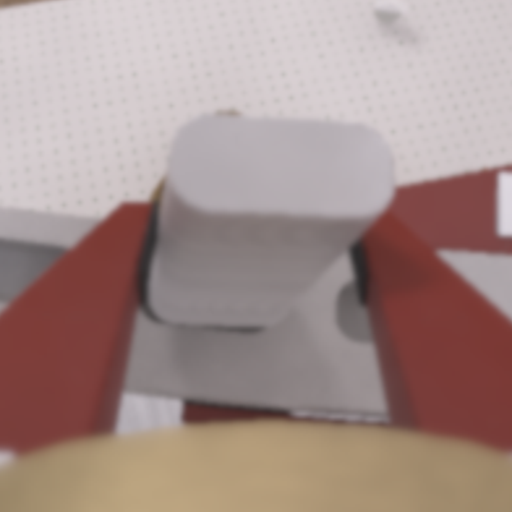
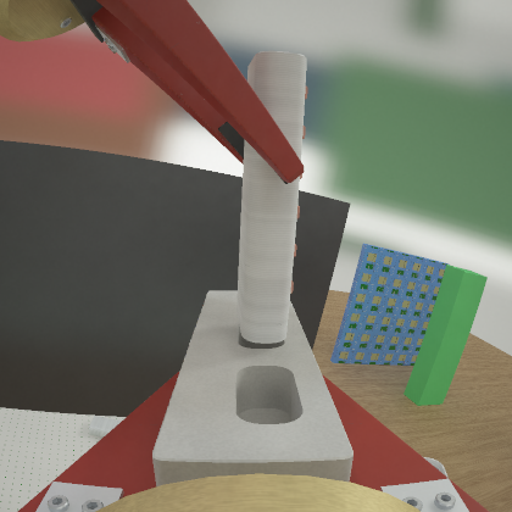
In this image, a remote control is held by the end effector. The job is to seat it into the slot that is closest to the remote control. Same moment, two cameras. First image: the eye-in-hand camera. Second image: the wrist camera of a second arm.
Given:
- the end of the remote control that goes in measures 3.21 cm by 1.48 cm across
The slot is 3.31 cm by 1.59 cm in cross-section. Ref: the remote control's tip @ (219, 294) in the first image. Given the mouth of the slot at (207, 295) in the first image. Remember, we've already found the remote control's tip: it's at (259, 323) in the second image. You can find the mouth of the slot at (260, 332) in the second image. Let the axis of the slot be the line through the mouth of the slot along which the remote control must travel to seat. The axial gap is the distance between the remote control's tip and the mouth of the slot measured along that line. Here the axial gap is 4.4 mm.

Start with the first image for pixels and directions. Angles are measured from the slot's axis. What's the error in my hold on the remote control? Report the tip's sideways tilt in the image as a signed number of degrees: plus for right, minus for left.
-7°
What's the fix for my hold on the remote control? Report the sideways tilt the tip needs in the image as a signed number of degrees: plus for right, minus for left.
7°
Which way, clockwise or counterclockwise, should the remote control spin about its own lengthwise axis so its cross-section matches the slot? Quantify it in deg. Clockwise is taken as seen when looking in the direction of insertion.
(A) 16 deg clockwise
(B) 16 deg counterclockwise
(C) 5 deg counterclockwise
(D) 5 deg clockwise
D
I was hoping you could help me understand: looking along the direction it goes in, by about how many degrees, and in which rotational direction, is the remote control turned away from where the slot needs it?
5° counterclockwise
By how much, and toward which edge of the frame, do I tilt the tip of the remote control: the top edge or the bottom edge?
2° toward the top edge
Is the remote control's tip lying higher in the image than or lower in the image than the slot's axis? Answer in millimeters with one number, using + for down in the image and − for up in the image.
+0.5
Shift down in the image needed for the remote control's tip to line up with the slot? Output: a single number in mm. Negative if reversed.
-0.5
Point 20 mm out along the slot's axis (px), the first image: (204, 279)
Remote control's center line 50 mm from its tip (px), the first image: (248, 237)
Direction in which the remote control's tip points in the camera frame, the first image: [-0.13, 0.42, 0.90]
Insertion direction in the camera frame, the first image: [-0.01, 0.39, 0.92]
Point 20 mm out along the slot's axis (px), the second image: (260, 277)
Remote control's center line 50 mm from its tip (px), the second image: (269, 178)
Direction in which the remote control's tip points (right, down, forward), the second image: [-0.04, 0.93, 0.38]
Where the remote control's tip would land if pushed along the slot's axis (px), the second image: (259, 335)
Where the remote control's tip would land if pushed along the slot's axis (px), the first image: (219, 297)
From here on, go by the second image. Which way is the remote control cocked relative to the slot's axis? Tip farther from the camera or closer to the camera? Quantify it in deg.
Farther, 7 deg
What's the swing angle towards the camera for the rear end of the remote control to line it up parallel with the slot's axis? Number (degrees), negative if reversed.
-7
